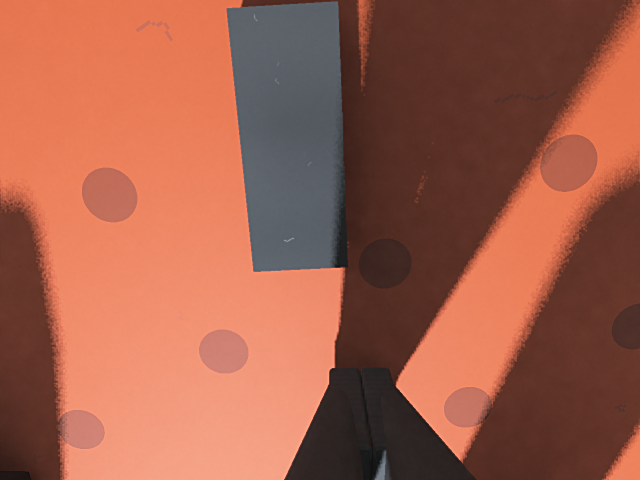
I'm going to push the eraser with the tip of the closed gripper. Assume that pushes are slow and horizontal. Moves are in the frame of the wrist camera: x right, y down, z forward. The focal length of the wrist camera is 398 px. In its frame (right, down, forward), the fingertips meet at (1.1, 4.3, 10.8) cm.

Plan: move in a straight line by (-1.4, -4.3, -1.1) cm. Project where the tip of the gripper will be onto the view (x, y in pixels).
(306, 239)

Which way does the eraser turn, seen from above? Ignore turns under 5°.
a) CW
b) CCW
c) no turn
c
